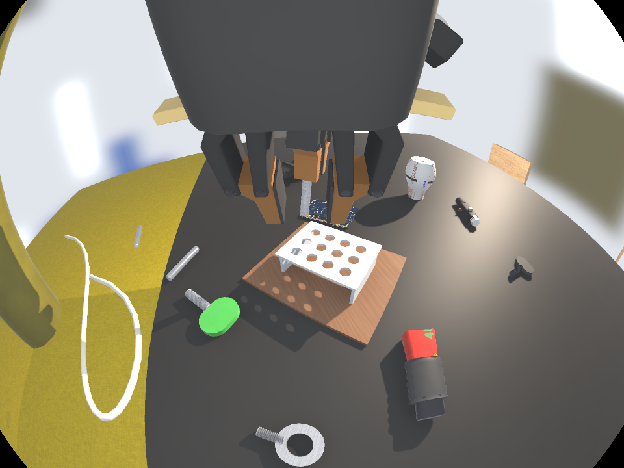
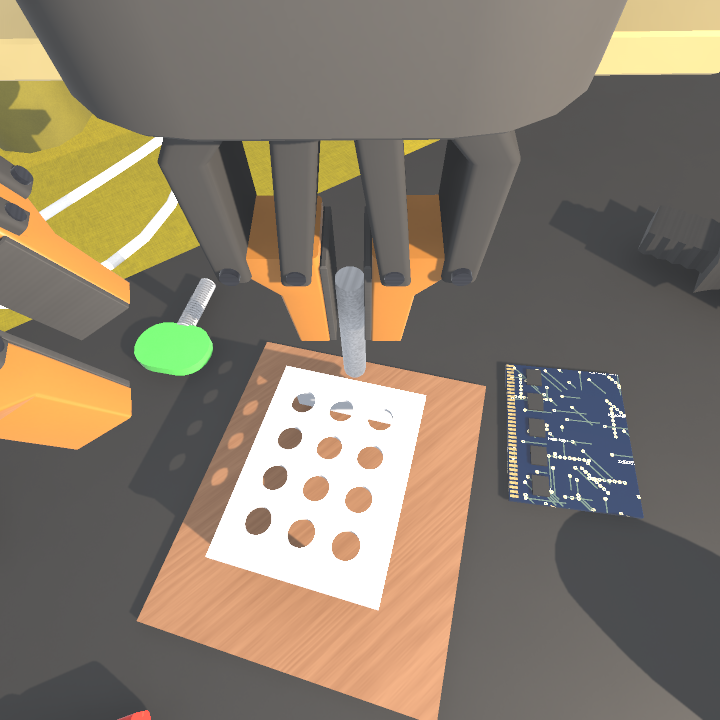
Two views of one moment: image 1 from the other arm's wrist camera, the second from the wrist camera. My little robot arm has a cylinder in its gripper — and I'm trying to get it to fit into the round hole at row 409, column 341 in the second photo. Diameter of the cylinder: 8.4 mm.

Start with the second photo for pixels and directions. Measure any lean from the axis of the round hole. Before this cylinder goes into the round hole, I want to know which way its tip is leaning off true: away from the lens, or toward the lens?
Away from the lens
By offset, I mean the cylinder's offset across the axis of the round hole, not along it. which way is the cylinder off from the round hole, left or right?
right
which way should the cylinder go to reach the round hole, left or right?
left
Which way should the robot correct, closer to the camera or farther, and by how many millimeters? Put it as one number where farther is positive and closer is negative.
-3 mm
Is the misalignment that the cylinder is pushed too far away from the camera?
Yes
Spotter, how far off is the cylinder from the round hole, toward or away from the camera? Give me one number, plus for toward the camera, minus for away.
-3 mm
